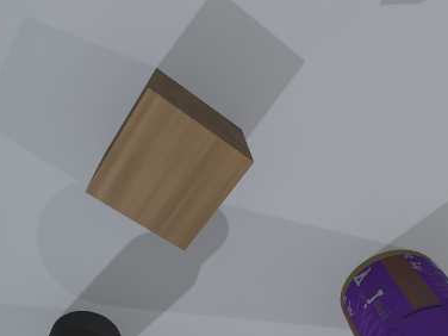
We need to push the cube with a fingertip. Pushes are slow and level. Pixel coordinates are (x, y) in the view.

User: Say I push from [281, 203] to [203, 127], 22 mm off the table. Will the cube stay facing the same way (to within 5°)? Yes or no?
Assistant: No
